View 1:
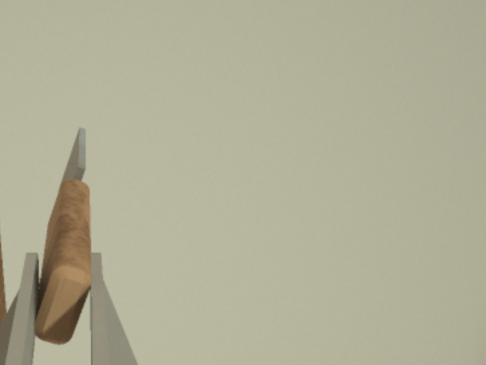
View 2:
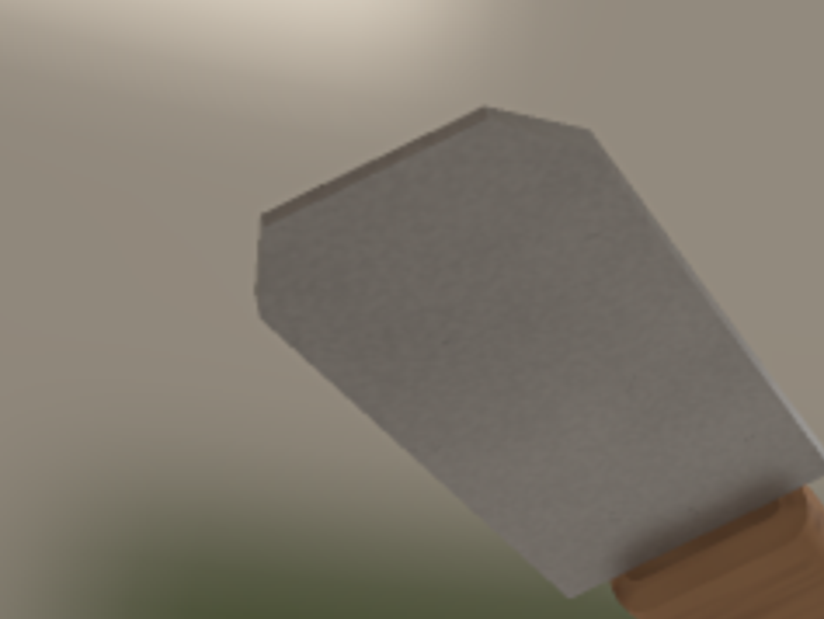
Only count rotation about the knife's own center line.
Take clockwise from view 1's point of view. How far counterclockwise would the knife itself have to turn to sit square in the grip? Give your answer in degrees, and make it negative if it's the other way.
19
